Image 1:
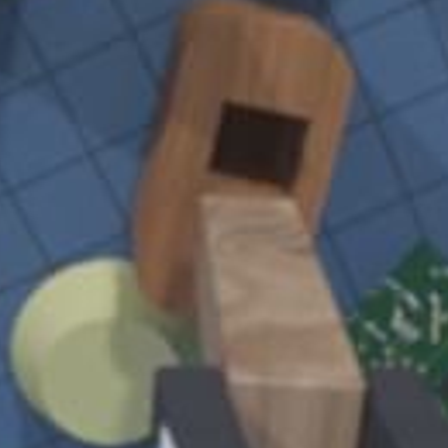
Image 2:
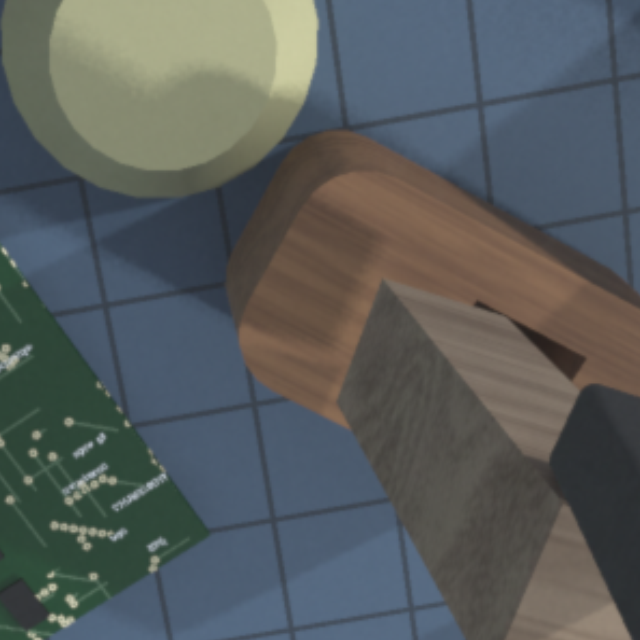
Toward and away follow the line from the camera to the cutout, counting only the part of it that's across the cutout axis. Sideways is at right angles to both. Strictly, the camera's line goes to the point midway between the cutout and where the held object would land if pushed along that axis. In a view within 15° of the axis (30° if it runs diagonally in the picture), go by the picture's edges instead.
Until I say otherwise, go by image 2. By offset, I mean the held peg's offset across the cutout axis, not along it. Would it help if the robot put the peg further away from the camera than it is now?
Yes

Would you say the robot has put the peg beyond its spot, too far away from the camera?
No

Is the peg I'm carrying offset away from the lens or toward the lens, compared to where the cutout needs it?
It's offset toward the lens.

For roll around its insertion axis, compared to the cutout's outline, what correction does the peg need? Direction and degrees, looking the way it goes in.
Clockwise 10°

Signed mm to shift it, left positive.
-7.9 mm

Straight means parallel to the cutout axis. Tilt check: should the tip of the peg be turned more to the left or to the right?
right
